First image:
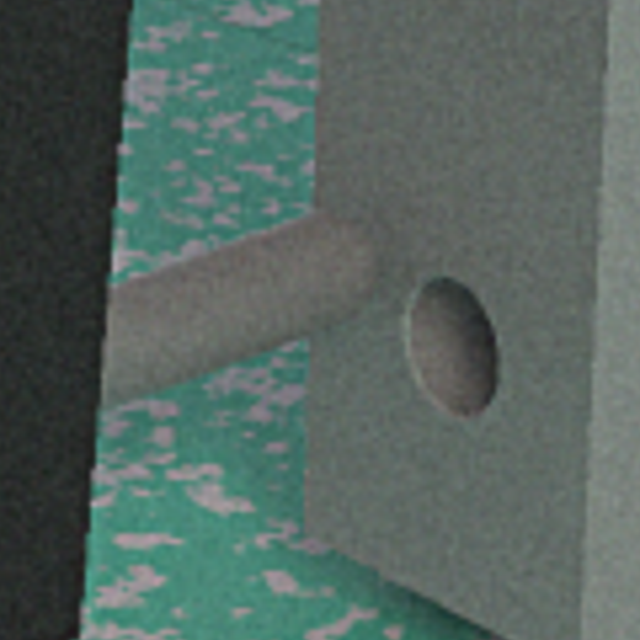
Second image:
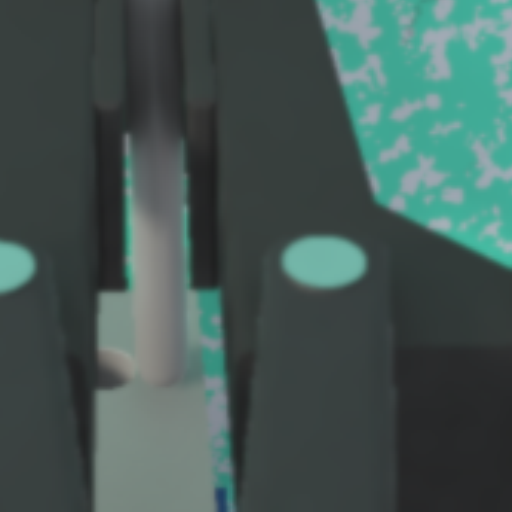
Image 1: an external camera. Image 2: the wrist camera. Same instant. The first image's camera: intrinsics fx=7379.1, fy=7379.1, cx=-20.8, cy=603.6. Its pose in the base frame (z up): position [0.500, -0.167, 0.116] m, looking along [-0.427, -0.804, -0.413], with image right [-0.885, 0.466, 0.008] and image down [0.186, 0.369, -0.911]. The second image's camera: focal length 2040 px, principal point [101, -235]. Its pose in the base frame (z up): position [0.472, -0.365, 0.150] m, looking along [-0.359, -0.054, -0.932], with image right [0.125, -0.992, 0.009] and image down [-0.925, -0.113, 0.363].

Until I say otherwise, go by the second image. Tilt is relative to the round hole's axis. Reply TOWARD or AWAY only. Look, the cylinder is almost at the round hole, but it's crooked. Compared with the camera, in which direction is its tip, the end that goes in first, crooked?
TOWARD

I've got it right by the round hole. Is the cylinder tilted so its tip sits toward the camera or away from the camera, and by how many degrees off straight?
Tip toward the camera, 4°

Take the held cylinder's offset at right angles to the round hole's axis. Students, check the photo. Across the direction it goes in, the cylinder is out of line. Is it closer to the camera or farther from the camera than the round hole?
Closer

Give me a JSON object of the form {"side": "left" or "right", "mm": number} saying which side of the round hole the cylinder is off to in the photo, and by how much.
{"side": "right", "mm": 5}

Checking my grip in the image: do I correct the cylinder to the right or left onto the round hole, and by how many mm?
Left, 5 mm

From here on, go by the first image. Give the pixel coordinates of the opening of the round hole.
[450, 347]

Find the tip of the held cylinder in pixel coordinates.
[366, 254]

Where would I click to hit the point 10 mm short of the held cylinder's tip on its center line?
[153, 331]

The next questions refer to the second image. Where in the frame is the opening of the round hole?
[103, 368]

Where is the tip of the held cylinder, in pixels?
[162, 382]

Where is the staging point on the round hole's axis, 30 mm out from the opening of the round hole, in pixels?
[91, 46]

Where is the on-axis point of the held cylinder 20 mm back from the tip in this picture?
[156, 160]

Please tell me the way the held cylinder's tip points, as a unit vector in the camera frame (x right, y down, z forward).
[0.03, 0.96, 0.29]

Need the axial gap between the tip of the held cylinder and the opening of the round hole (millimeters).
0

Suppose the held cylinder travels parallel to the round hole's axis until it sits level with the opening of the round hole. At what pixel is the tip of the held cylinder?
[162, 384]

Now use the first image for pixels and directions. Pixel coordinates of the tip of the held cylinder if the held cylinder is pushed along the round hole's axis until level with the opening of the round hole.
[369, 253]
